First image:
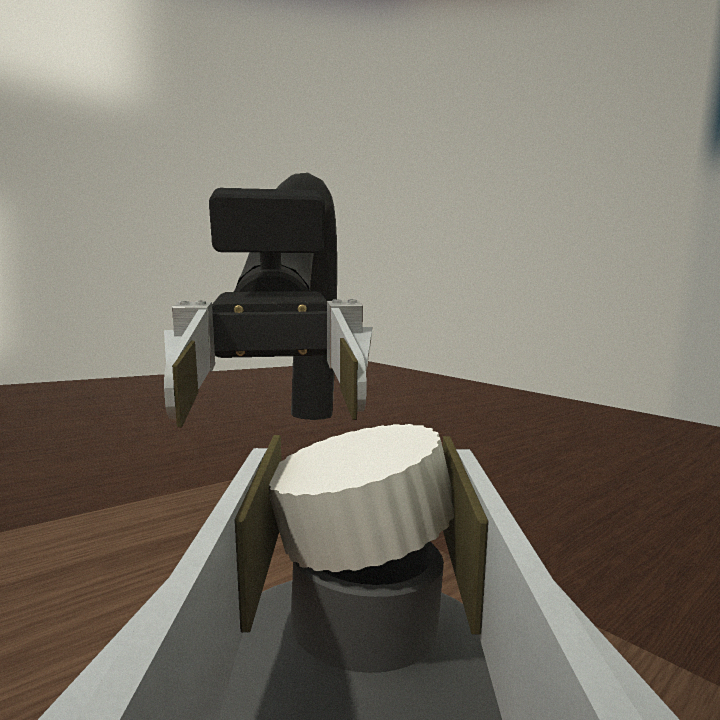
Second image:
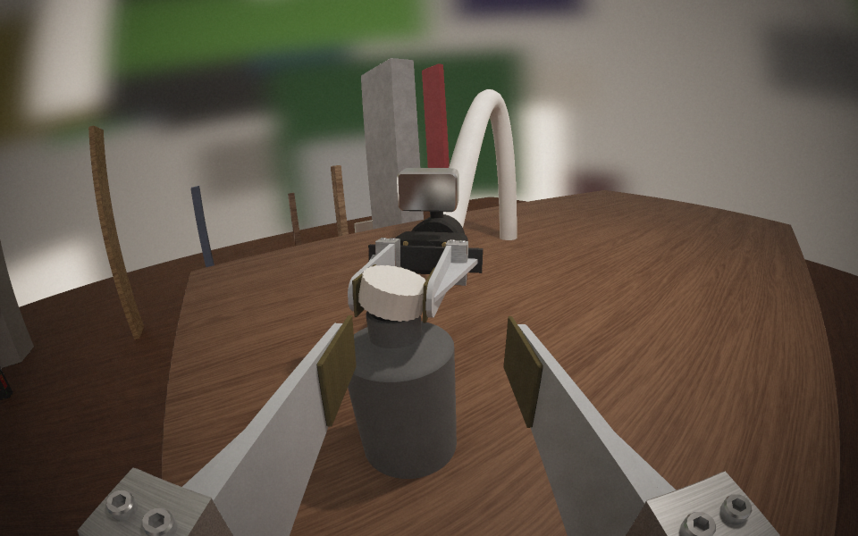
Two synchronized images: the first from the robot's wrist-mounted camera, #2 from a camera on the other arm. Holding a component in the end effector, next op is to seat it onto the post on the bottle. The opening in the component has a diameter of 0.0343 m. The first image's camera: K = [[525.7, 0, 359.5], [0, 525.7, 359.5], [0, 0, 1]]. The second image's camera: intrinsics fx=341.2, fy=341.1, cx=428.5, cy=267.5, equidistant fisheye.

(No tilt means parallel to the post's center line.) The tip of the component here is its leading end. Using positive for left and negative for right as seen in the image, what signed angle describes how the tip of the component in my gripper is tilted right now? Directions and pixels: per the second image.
16.6°

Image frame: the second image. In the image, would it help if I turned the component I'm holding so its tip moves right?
Yes

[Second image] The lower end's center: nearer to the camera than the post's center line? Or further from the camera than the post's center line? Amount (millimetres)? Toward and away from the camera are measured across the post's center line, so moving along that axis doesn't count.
nearer, 2 mm

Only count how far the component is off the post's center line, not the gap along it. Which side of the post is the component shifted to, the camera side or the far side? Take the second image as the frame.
The camera side, 2 mm.

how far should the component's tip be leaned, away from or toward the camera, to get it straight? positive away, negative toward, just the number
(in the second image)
-4.6°
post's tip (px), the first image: (368, 551)
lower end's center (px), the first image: (369, 521)
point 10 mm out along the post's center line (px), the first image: (371, 507)
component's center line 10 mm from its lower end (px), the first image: (358, 479)
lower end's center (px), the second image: (390, 303)
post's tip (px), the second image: (392, 310)
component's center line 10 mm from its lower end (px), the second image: (394, 288)
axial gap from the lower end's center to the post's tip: 6 mm
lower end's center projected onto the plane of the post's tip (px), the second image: (392, 312)
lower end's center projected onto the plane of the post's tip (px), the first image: (367, 546)

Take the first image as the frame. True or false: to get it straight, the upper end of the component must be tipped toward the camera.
False

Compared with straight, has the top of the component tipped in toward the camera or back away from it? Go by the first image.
It has tipped 1.6 degrees in toward the camera.
